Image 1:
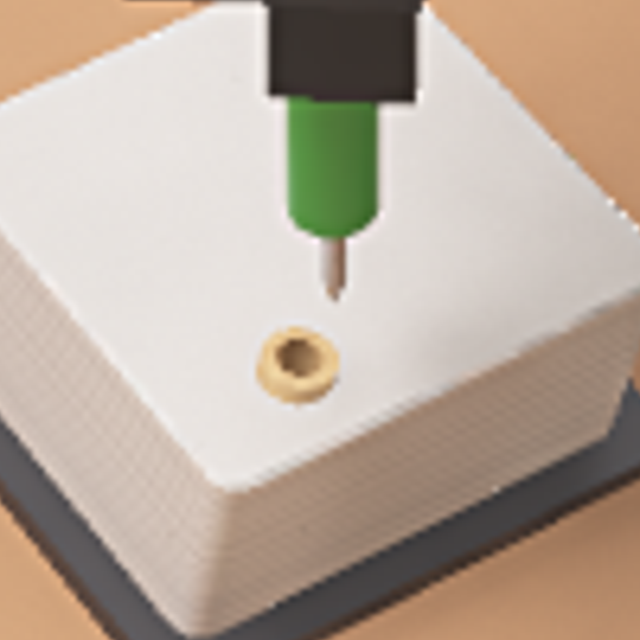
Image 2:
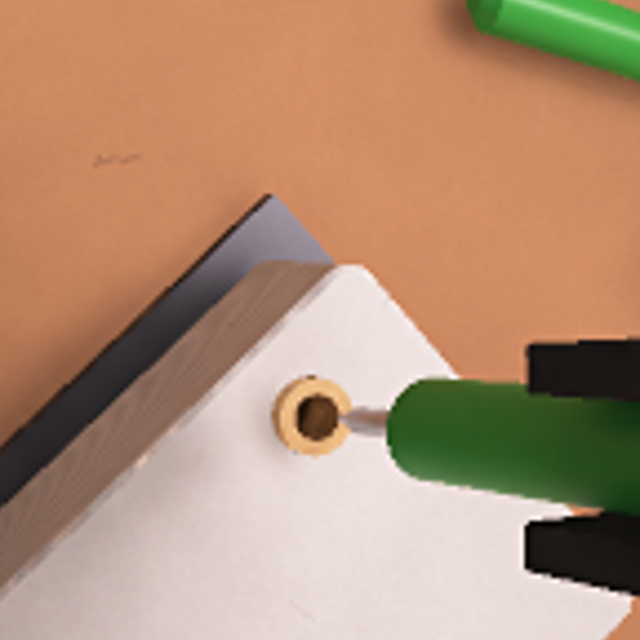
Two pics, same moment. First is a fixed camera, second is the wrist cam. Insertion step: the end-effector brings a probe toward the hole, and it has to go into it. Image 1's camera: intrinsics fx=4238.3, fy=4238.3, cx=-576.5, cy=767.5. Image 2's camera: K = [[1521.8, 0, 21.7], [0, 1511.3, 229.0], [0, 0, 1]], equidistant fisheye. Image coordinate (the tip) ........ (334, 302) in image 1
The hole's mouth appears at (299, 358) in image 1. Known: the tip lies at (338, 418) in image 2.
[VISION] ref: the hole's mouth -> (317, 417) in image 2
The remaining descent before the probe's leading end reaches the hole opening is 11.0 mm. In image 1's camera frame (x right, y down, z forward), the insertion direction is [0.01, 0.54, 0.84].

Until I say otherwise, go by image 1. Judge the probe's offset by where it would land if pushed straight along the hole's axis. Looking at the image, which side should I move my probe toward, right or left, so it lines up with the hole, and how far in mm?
Left, 2 mm

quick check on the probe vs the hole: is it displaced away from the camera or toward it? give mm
toward the camera, 1 mm

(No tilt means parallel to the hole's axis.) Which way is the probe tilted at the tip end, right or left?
Right

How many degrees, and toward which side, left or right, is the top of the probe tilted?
9.4 degrees, left

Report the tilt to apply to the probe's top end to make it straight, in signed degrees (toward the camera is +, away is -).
-3.6°

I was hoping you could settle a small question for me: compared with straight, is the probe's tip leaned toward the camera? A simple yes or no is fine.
No
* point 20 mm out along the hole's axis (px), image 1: (333, 231)
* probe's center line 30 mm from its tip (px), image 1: (332, 105)
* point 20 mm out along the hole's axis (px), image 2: (391, 443)
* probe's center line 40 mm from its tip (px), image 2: (613, 450)
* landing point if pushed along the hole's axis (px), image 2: (300, 405)
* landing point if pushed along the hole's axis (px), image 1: (315, 370)
